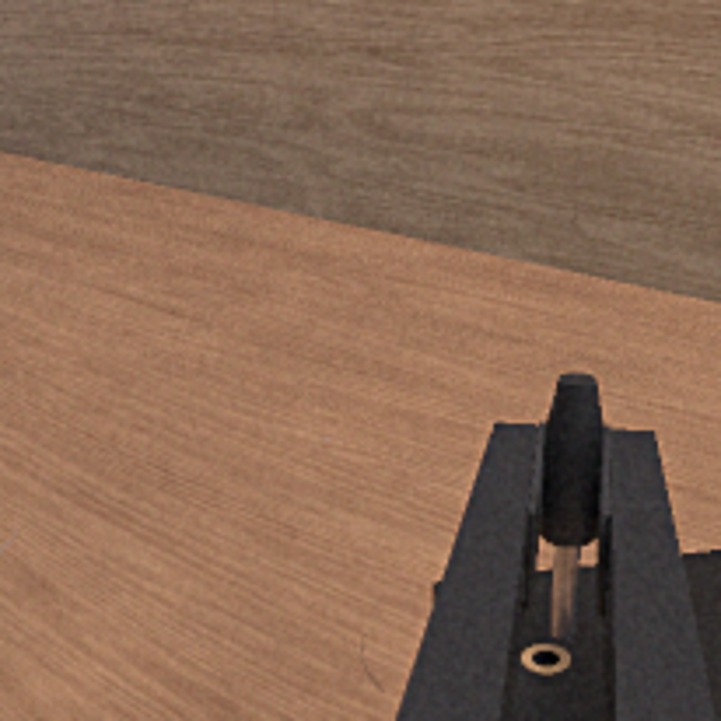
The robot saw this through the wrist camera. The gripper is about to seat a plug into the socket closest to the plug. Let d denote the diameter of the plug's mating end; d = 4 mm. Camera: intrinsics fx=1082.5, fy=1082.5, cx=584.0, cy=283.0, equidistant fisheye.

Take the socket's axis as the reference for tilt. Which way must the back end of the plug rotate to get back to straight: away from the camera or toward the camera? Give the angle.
Toward the camera, 2°

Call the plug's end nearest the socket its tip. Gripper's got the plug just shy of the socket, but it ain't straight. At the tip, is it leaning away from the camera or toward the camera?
Toward

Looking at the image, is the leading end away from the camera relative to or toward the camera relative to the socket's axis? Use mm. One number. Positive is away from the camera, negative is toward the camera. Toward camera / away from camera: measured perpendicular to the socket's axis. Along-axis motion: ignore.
0

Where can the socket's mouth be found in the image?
(546, 658)

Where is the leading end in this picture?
(562, 634)

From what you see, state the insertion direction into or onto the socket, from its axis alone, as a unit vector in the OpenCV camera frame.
[-0.06, 0.96, 0.29]

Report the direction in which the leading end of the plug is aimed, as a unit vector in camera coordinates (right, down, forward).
[-0.06, 0.96, 0.26]

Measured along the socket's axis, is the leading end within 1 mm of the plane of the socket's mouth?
No

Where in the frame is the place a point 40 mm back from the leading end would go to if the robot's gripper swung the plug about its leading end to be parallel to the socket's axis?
(575, 401)

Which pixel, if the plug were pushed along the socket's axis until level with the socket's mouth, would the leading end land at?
(560, 660)
